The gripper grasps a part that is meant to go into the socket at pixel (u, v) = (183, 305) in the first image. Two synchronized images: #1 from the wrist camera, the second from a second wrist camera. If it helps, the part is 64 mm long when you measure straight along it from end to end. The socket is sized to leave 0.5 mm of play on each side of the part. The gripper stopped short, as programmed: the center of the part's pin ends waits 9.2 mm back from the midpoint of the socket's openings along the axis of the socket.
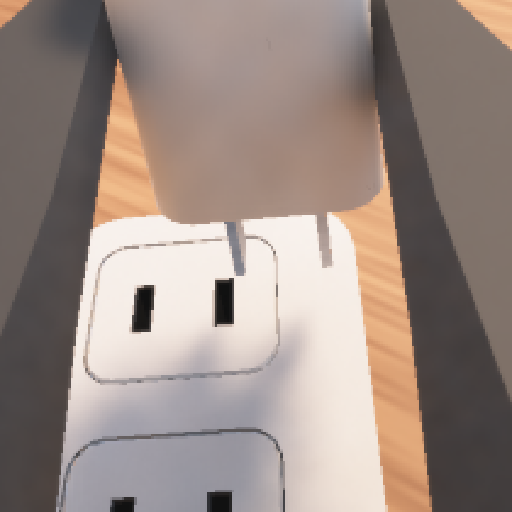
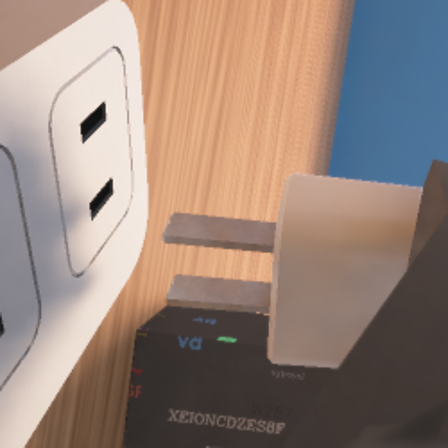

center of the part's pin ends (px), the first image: (283, 255)
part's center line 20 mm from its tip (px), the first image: (266, 155)
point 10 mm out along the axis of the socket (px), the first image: (171, 264)
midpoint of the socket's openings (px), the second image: (98, 161)
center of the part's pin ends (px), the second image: (168, 259)
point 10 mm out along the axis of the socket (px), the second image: (168, 172)
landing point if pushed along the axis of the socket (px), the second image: (109, 250)
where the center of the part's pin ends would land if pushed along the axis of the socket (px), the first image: (290, 293)
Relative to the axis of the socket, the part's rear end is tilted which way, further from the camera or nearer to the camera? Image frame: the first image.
further
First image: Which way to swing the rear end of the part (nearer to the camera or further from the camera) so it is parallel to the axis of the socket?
nearer
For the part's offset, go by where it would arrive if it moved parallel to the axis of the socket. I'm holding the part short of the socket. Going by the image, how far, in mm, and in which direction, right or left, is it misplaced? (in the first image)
16 mm, right
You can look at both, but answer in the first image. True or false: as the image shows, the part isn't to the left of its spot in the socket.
True
